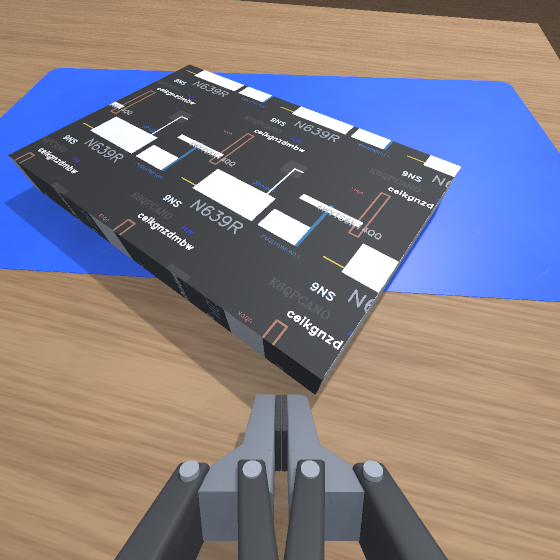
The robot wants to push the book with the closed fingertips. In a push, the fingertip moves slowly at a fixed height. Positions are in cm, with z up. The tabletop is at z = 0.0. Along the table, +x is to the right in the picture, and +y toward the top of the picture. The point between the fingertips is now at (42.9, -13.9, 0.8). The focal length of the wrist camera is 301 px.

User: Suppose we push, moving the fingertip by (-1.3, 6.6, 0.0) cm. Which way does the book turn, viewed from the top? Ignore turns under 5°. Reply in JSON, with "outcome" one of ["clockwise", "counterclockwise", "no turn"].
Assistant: {"outcome": "counterclockwise"}
